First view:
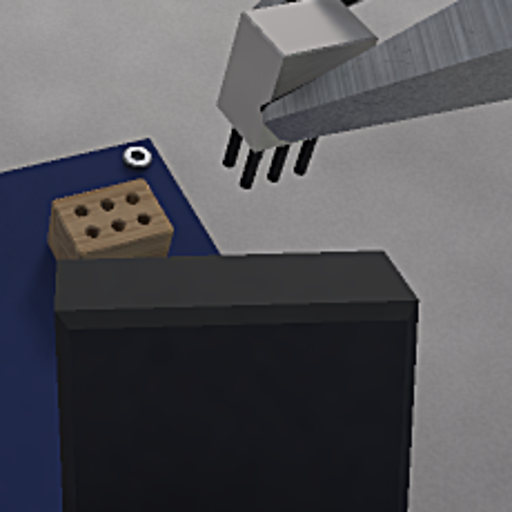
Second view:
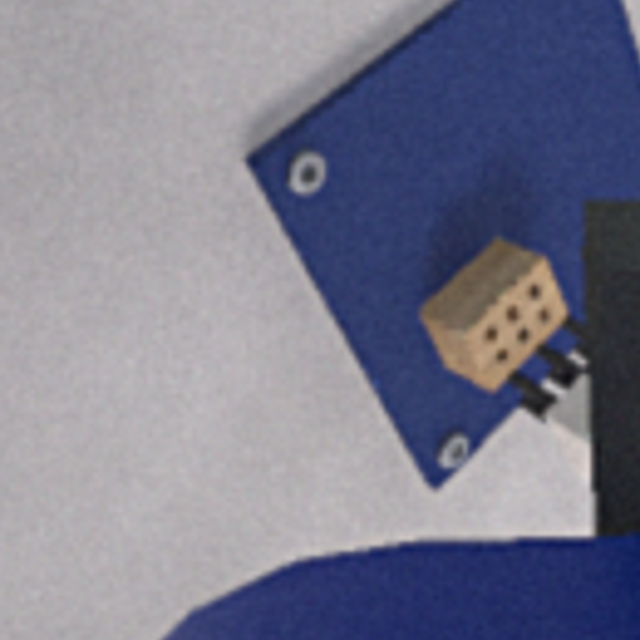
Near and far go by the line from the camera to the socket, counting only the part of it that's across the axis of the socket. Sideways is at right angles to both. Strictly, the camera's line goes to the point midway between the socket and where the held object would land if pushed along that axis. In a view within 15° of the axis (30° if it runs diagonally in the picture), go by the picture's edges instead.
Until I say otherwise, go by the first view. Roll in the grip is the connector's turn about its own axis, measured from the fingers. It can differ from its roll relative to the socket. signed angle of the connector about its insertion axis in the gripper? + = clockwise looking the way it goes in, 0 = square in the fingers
-25.1°
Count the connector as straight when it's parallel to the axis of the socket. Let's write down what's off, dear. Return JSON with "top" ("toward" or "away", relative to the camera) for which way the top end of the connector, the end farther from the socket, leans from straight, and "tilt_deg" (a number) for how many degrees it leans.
{"top": "away", "tilt_deg": 4.5}
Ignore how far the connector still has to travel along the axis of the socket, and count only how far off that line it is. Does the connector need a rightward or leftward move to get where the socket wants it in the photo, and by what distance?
Leftward, 22.7 mm
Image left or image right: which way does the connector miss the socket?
Image right
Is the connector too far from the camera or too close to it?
Too close to the camera, by 6.9 mm.
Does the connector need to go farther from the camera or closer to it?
Farther from the camera, by 6.9 mm.
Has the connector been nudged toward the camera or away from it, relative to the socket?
Toward it
